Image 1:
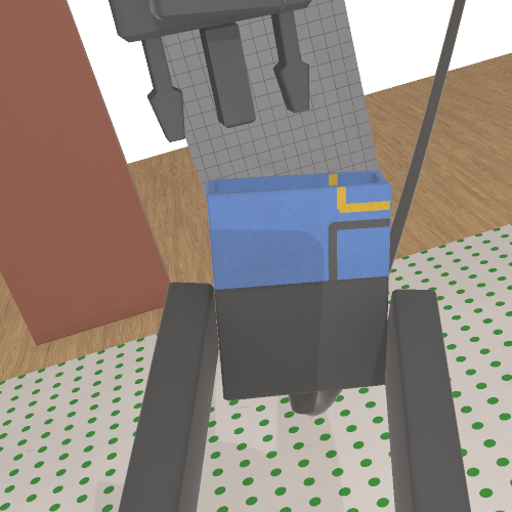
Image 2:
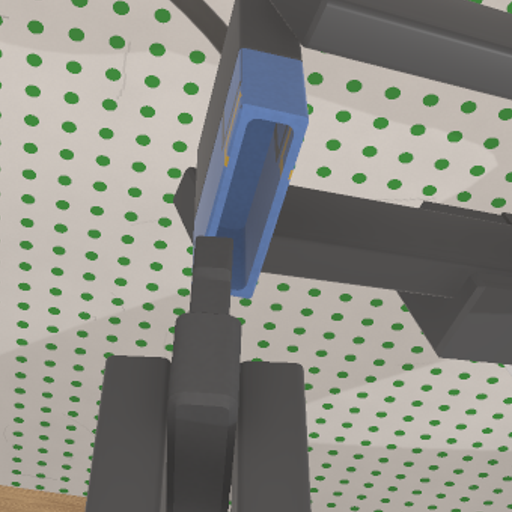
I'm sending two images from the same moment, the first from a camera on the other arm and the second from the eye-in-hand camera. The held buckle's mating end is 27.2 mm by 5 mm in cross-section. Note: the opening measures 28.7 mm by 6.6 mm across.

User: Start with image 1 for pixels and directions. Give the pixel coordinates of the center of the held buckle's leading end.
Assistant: [237, 123]
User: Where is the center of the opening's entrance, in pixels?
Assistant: [297, 181]
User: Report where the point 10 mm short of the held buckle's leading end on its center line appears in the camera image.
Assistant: [225, 62]
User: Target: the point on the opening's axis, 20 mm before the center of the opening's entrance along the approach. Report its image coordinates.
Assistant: [294, 62]
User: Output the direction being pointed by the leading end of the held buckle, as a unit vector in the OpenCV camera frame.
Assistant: [0.15, 0.88, 0.45]
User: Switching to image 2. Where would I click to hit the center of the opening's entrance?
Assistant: [246, 209]
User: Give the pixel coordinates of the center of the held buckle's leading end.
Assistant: [210, 301]
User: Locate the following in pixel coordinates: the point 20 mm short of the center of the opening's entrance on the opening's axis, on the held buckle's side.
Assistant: [248, 296]
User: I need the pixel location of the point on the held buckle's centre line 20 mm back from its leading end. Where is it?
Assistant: [203, 412]
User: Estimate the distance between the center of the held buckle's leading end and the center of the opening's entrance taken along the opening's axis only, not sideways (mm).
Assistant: 10.0
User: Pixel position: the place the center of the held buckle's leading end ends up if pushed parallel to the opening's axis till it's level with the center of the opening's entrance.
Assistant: [211, 259]
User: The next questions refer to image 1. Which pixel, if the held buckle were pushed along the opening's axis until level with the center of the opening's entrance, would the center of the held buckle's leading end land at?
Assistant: [241, 180]
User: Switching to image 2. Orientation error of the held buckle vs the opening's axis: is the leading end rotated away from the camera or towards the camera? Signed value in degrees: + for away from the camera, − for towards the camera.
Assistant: -8
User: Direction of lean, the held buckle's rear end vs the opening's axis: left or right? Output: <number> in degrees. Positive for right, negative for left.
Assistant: -2
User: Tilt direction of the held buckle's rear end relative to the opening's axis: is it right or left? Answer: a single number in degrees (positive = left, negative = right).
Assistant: 2
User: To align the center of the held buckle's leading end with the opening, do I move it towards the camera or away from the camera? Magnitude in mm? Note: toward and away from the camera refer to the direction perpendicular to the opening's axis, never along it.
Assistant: 8.6 mm towards
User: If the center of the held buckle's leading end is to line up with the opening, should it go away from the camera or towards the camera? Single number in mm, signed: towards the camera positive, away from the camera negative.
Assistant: 8.6
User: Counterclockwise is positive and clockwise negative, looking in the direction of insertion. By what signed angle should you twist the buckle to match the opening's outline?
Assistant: -10°
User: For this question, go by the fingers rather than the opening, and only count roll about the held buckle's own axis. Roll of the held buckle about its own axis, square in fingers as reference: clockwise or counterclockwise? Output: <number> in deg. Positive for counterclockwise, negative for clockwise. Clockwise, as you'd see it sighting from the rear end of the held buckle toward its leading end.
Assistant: 0
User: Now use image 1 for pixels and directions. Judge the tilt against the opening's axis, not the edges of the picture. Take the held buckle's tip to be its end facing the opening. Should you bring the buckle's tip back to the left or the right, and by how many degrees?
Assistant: The left, 8°
